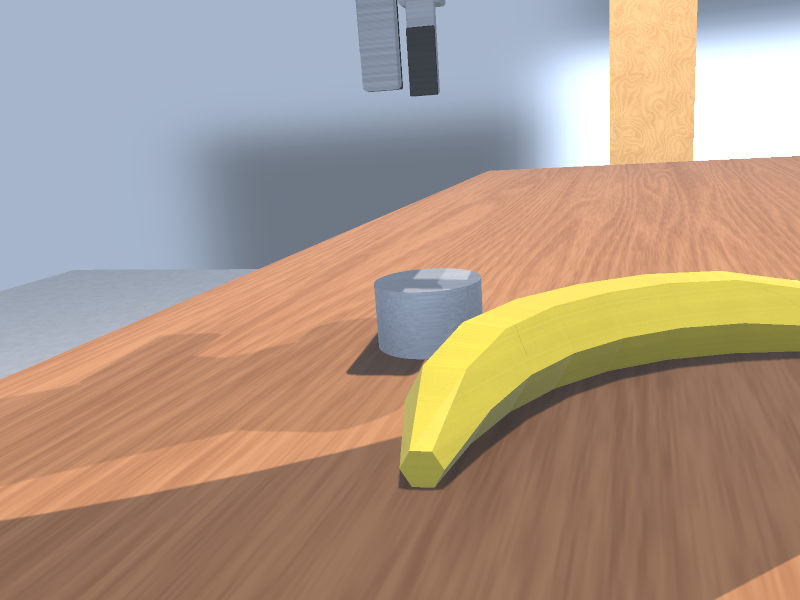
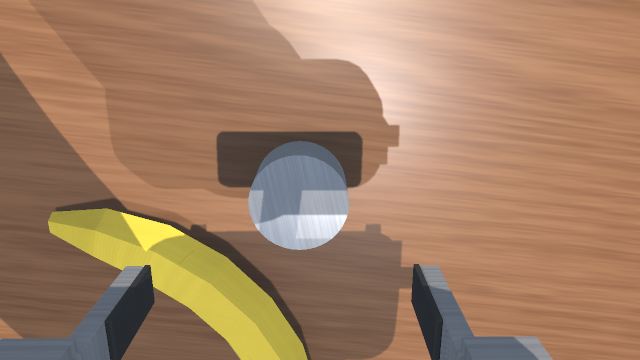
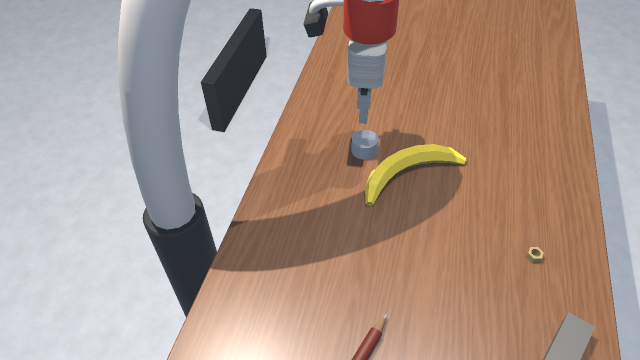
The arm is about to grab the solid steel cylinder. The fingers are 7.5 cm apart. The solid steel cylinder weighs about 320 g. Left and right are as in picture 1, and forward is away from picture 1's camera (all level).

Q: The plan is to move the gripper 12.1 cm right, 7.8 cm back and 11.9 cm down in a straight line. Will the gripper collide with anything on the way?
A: Yes
